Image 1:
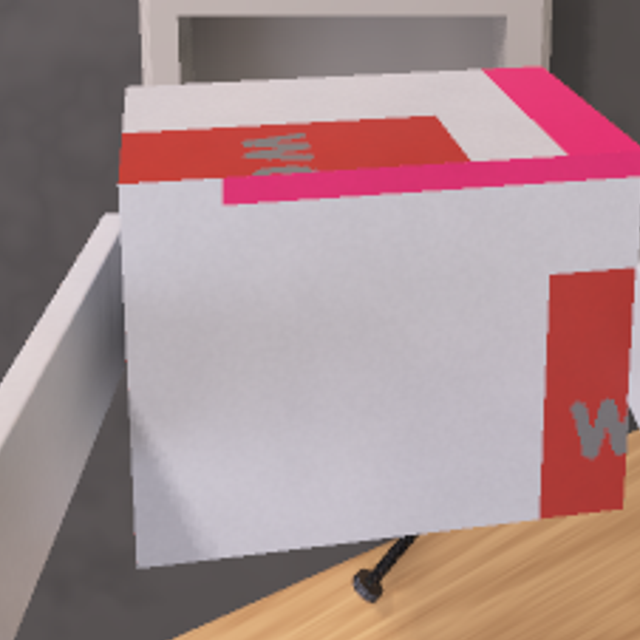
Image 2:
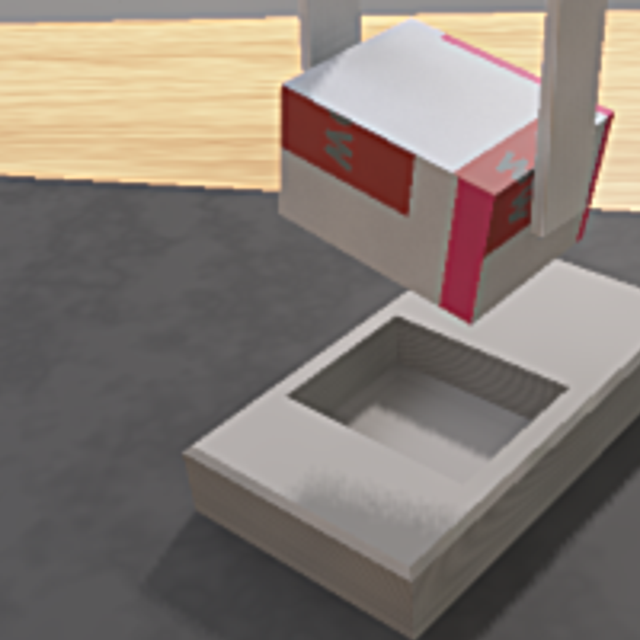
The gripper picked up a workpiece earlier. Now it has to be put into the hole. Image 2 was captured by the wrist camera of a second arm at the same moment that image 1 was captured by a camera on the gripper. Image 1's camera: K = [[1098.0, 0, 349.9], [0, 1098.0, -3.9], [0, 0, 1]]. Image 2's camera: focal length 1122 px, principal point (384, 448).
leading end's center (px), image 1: (340, 231)
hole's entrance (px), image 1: (342, 140)
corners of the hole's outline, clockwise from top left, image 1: (177, 15), (506, 15), (499, 259), (186, 259)
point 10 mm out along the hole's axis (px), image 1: (342, 159)
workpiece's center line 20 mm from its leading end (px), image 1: (367, 299)
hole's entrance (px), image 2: (426, 391)
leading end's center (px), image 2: (431, 225)
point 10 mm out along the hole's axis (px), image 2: (425, 361)
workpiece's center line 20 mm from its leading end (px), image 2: (441, 153)
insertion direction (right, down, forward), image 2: [0.05, 0.76, 0.65]
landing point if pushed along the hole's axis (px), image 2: (435, 384)
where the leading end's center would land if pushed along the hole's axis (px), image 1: (343, 120)
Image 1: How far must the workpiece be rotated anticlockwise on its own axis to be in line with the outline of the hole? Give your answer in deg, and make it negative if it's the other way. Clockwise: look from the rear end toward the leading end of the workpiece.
0.0
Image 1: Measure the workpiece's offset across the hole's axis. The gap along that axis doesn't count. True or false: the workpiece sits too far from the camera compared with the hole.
False
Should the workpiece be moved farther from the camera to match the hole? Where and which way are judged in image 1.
Yes
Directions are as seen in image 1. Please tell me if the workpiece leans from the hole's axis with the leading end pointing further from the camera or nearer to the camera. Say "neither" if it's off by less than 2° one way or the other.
neither
